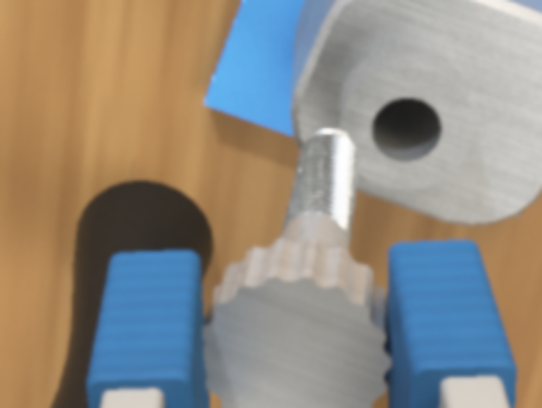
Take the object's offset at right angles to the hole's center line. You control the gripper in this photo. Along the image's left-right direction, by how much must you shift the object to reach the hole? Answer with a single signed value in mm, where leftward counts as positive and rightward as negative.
-10.4 mm
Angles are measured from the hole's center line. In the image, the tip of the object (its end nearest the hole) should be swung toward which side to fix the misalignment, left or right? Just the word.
left
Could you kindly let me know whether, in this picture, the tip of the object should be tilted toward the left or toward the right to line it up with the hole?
The tip should be tilted toward the left.
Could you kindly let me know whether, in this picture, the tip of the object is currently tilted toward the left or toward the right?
The tip is tilted toward the right.
